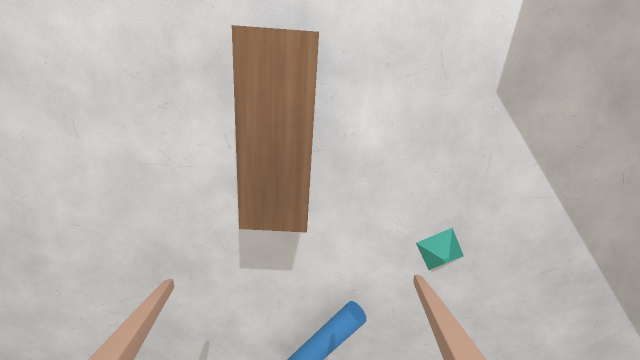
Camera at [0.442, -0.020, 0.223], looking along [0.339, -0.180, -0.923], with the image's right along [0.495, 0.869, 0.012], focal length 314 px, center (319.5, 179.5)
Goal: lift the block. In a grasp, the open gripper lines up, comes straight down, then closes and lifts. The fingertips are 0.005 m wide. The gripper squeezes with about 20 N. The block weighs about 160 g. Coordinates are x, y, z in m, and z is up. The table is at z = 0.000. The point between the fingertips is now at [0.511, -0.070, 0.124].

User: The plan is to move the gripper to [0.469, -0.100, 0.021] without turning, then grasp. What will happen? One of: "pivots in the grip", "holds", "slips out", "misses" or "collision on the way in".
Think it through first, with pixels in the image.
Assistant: Open fingertips: [161, 152] and [303, 150]
Their height above the table: 0.021 m
Way in: a finger hits the block at [301, 170].
Answer: collision on the way in
